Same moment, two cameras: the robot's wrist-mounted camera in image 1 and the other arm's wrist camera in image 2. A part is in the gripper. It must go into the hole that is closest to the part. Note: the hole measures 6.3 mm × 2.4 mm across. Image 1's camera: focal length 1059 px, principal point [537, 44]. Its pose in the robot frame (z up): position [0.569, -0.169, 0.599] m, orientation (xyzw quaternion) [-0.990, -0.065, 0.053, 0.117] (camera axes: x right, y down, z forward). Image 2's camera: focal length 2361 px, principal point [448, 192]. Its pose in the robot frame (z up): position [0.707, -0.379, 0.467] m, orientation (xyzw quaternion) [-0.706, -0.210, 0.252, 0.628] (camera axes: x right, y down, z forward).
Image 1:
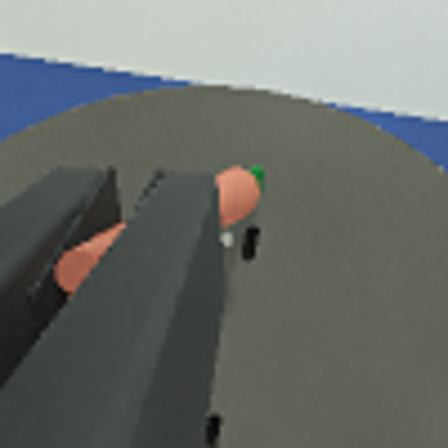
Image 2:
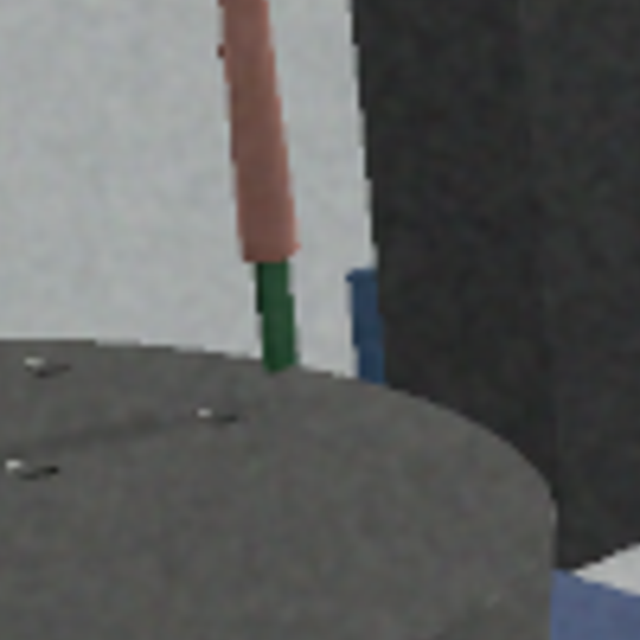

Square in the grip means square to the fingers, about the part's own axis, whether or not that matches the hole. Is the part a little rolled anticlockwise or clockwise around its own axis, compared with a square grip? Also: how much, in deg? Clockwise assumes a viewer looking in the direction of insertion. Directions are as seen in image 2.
Can't tell exactly from this view: somewhere between 26° clockwise and 5° anticlockwise. I'd look again from closer, or from another side.

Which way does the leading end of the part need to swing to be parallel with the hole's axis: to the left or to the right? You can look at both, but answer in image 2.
left

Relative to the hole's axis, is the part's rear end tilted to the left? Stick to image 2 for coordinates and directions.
yes

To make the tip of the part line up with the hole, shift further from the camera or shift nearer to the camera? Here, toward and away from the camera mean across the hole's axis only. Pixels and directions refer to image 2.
nearer

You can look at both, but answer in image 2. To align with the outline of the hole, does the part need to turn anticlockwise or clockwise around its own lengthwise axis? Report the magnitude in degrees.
Unclear from this view: somewhere between 21° clockwise and 10° anticlockwise. I'd look again from closer, or from another side.

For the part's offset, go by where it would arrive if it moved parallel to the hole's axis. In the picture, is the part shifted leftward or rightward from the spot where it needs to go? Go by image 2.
It's shifted rightward.

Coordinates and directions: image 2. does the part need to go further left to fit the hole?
yes

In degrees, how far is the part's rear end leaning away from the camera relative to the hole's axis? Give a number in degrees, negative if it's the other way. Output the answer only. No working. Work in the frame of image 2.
-8

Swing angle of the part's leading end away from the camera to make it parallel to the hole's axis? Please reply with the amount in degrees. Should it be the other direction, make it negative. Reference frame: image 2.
-8
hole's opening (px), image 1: [250, 243]
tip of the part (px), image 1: [256, 183]
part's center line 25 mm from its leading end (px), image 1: [221, 200]
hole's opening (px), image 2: [227, 419]
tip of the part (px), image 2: [282, 366]
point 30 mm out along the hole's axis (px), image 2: [232, 185]
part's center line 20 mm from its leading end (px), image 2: [266, 221]
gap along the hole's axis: 5.0 mm
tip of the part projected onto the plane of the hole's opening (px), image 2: [281, 404]
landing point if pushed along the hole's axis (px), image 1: [262, 186]

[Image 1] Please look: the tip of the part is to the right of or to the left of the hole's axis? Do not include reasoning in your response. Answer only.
right

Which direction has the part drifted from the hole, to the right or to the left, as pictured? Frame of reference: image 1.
It has drifted to the right.
